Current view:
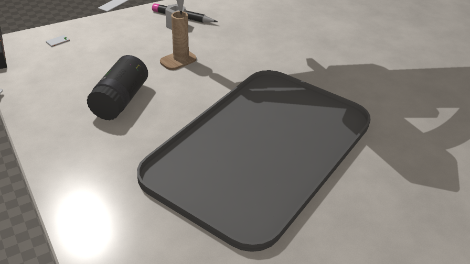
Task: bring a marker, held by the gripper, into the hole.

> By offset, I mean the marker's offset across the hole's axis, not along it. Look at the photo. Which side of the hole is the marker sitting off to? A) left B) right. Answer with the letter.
B

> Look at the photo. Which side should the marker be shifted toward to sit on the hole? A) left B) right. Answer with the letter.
A
